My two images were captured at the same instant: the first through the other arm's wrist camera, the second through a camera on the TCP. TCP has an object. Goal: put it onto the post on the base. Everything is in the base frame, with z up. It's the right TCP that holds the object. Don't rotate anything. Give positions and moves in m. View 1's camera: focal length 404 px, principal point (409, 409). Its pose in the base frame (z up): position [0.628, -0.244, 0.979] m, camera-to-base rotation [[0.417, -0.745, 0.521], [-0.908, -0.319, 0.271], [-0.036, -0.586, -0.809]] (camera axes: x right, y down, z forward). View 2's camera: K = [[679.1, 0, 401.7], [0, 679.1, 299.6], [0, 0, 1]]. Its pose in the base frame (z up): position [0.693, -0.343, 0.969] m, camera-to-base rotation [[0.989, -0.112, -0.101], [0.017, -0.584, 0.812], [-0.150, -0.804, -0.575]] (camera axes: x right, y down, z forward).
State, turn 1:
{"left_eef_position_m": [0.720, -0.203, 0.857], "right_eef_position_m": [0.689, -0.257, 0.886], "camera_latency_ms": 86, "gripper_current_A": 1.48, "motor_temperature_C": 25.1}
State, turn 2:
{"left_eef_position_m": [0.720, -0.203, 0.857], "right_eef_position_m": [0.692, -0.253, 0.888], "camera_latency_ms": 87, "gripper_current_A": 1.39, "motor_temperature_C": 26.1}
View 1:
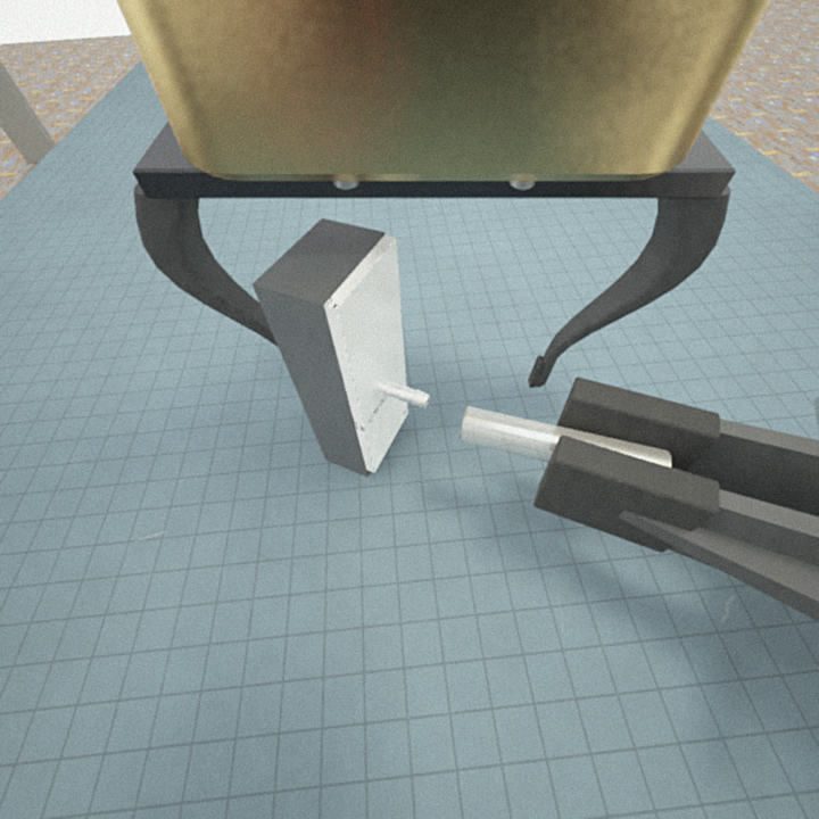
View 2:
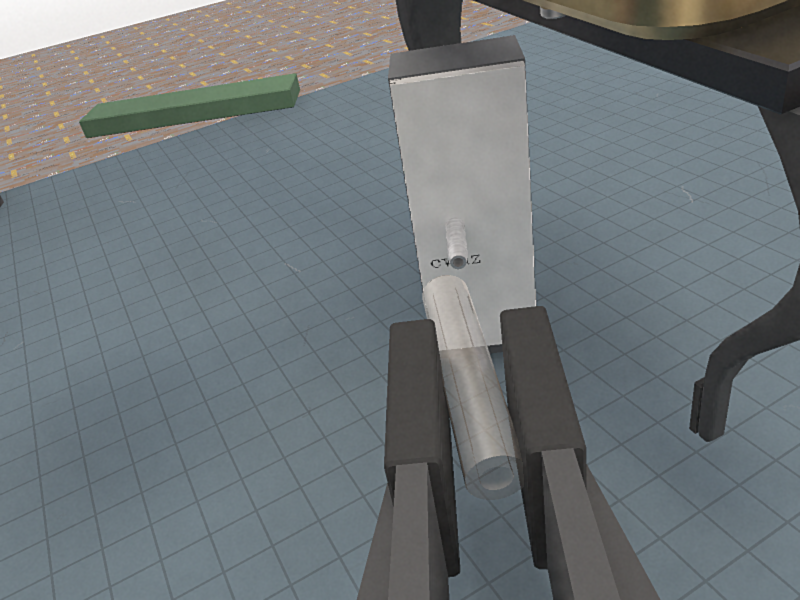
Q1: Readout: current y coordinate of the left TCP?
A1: -0.203
